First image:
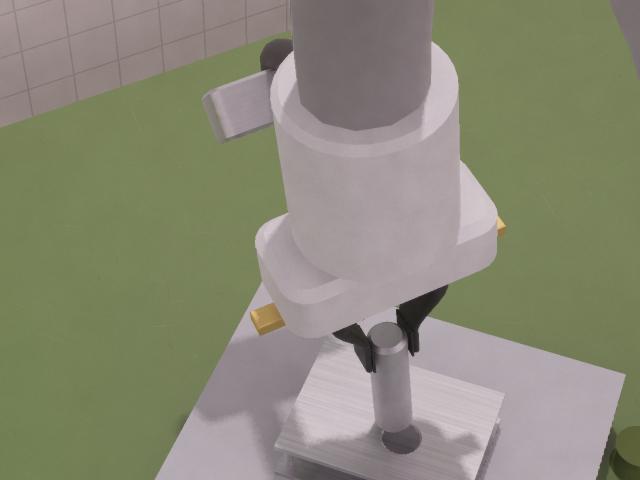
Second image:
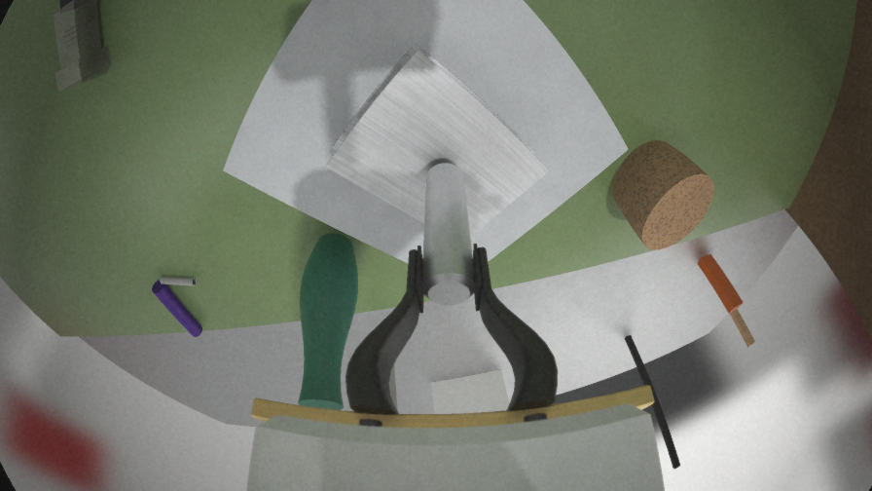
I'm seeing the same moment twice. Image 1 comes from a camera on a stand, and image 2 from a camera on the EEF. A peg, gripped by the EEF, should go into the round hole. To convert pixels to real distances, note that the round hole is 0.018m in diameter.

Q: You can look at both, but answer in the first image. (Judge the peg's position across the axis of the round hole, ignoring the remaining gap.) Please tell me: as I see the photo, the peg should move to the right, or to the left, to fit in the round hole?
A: To the right
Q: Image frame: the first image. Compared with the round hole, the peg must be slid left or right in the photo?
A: Right
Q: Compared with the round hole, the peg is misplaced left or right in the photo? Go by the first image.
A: Left
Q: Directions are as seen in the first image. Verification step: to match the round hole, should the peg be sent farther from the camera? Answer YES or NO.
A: NO
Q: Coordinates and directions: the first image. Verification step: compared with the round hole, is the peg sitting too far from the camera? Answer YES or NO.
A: YES
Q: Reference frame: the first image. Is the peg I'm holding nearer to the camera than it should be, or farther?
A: It's farther than it should be.
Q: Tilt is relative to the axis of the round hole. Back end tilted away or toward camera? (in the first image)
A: toward
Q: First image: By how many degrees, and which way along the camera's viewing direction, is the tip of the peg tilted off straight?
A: 4° away from the camera
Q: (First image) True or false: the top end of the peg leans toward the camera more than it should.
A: True
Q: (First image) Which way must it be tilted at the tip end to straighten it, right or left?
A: left
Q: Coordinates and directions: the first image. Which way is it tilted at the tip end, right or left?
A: right
